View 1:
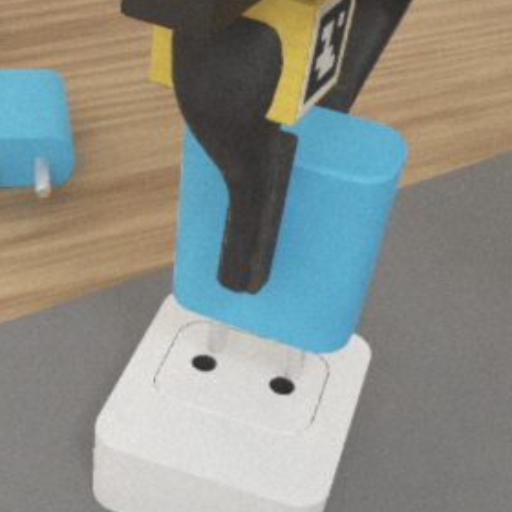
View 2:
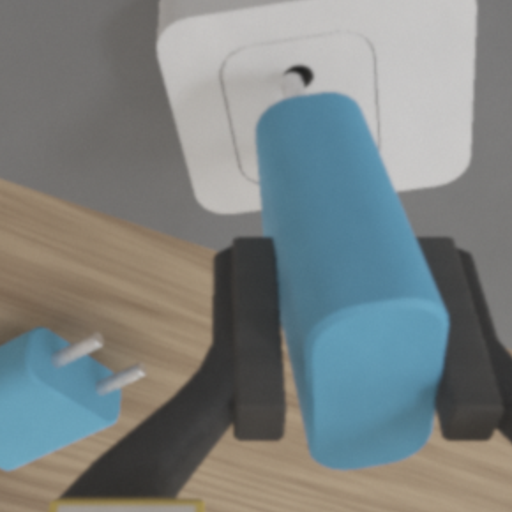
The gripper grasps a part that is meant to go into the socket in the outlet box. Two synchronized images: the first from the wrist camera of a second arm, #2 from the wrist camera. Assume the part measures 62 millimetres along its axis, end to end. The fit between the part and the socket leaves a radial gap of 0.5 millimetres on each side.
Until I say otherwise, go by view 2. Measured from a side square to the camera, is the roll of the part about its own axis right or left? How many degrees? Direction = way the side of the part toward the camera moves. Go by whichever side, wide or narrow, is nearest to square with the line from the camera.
11° right
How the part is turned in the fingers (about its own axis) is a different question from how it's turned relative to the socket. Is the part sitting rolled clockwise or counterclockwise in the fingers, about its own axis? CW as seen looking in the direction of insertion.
counterclockwise
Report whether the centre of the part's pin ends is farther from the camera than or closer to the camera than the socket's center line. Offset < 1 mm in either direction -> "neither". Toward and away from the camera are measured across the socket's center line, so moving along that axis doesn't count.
closer
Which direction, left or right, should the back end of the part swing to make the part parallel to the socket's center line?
left
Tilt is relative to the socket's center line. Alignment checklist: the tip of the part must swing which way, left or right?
right
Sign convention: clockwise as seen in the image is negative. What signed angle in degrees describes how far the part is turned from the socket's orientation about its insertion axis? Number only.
-4
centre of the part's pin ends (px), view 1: [253, 361]
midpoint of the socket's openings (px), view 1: [242, 374]
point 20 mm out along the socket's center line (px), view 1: [255, 307]
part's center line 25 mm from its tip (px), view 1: [268, 281]
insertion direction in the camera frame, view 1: [-0.05, 0.68, 0.73]
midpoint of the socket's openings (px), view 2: [303, 114]
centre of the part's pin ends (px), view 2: [291, 119]
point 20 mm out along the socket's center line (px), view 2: [314, 183]
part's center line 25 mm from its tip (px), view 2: [318, 208]
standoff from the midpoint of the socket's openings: 2.8 mm
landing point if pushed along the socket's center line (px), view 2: [290, 110]
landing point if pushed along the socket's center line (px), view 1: [251, 369]
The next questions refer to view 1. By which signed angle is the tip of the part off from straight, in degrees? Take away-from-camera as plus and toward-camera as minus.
+5°
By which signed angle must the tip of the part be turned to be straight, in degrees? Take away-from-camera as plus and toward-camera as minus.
-5°
